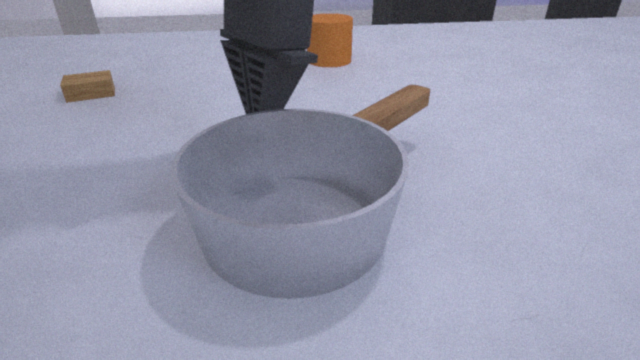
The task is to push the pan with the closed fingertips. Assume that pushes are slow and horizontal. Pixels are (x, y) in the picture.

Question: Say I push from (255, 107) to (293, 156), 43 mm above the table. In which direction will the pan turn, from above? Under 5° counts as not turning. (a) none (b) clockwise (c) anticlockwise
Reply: a
